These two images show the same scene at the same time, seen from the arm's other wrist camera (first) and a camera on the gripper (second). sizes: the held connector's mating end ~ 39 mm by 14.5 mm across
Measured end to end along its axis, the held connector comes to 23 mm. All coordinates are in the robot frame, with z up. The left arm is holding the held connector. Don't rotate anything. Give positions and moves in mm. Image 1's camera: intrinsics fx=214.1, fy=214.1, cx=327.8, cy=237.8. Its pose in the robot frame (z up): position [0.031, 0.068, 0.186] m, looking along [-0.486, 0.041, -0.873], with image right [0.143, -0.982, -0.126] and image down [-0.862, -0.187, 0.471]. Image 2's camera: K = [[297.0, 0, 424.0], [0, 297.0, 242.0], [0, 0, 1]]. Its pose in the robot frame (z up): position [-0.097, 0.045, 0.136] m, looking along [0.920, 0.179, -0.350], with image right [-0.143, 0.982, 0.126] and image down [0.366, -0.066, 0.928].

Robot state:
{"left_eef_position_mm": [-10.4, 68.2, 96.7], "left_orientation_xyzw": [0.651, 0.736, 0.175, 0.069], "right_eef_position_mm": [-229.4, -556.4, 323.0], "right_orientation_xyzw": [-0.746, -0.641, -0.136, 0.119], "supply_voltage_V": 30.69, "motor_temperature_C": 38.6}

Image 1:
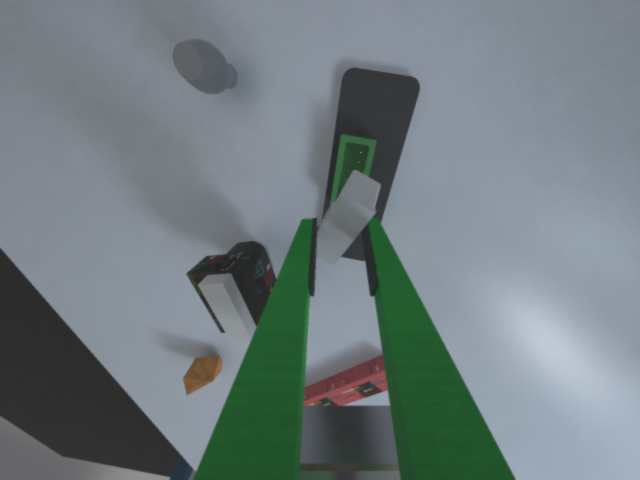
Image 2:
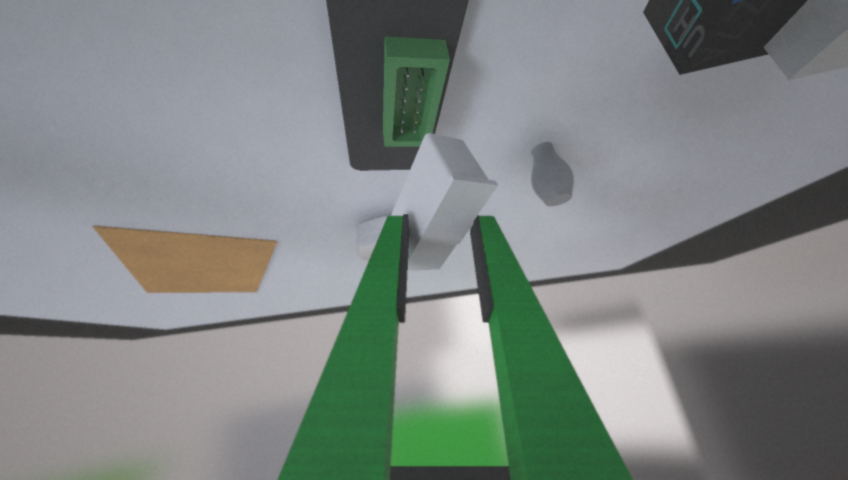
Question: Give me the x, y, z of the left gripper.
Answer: [-10.4, 68.2, 96.7]

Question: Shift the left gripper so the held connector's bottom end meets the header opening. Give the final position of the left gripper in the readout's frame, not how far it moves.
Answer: [-3.8, 69.5, 55.6]

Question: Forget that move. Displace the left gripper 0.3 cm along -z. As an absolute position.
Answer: [-10.4, 68.2, 93.7]
